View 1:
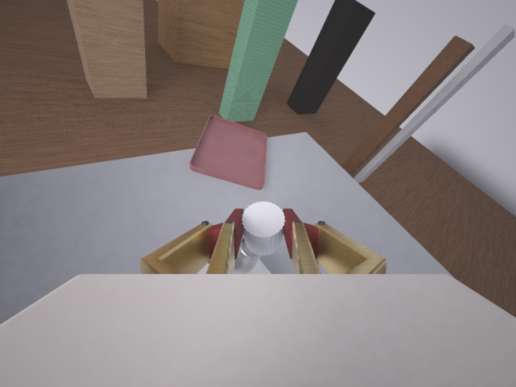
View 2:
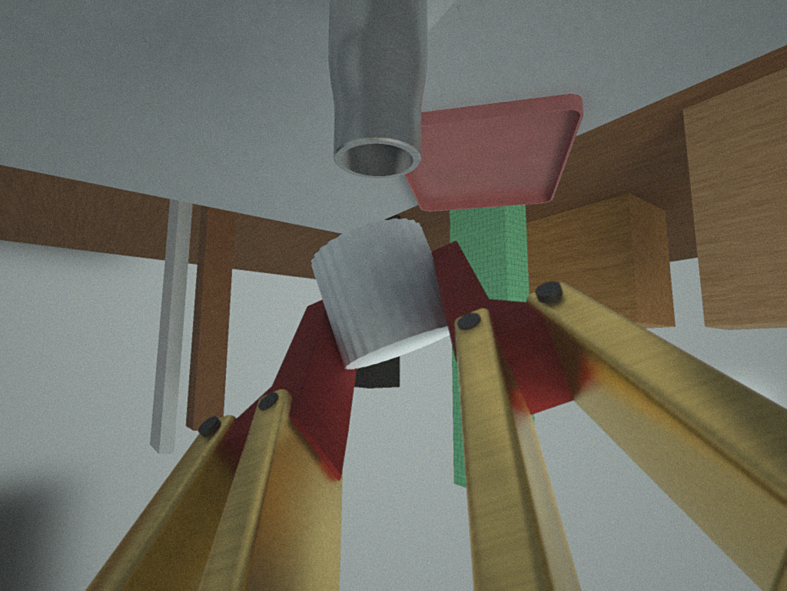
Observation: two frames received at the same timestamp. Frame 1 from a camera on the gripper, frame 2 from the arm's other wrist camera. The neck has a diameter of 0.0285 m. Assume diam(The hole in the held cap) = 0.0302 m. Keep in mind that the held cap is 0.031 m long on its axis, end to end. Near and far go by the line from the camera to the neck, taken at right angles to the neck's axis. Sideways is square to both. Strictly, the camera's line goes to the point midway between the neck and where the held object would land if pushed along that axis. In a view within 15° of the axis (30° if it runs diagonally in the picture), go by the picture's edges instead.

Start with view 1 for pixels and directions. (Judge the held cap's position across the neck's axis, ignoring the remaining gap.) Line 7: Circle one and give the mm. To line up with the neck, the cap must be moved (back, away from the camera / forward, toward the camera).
Back, away from the camera, 7.3 mm

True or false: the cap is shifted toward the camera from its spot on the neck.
True

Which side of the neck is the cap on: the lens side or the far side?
the lens side

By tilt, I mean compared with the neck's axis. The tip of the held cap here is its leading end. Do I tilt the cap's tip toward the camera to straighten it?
Yes.

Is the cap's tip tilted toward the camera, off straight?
No.

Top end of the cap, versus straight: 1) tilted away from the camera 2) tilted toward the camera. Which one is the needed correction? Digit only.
1

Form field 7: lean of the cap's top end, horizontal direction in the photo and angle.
Left, 17.6°

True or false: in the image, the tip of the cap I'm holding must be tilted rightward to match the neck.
False
